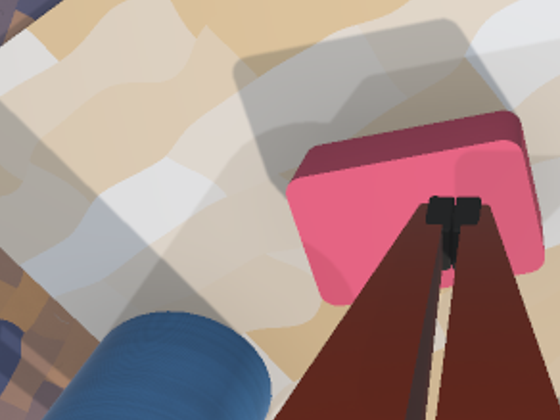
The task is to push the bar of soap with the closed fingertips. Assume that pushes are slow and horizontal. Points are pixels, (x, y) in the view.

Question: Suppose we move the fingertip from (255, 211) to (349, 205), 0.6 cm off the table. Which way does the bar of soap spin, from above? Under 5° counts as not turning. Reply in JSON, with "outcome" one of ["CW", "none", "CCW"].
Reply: {"outcome": "none"}
